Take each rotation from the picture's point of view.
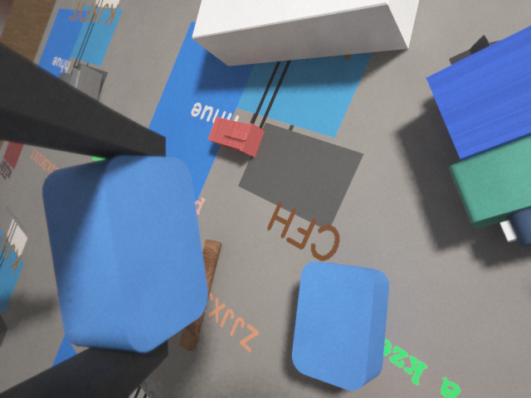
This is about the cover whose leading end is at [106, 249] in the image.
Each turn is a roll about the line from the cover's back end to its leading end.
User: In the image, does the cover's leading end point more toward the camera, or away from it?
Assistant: away

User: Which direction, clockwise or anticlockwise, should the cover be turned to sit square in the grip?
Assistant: clockwise

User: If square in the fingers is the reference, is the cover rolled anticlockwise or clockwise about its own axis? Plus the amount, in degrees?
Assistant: 6° anticlockwise
